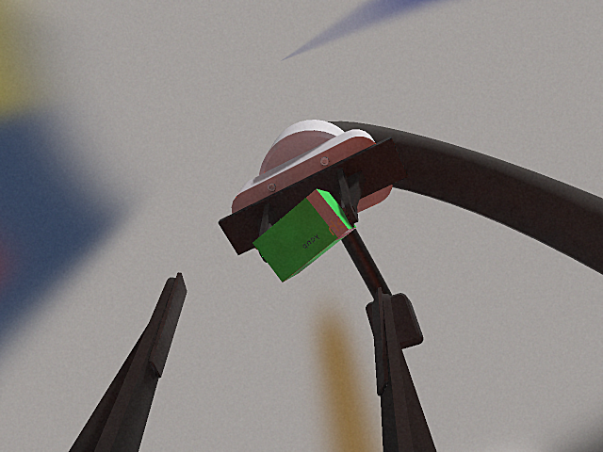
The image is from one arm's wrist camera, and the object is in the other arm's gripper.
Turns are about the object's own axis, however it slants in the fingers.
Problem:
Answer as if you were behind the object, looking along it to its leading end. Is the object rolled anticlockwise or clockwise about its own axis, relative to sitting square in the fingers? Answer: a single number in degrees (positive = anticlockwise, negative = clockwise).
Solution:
-14
